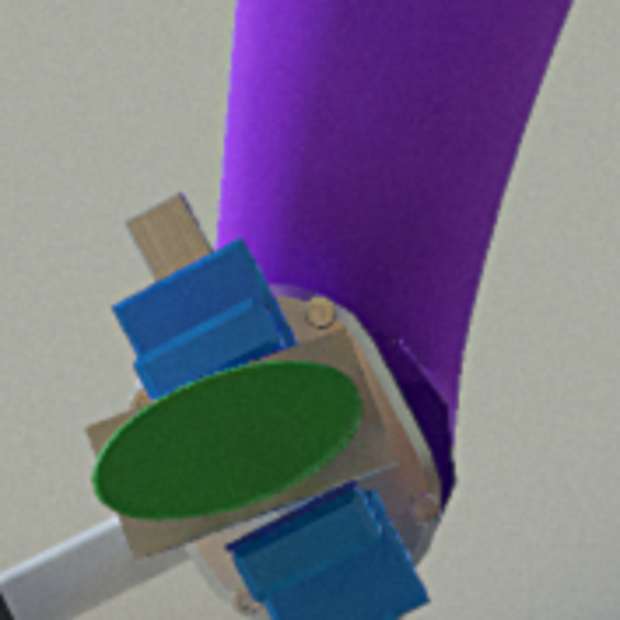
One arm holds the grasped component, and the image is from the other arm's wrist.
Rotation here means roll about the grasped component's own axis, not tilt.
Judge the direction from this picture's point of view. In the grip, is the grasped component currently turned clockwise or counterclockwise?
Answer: Clockwise

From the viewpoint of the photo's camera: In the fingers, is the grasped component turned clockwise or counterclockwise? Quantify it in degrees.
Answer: Clockwise, 6.5°
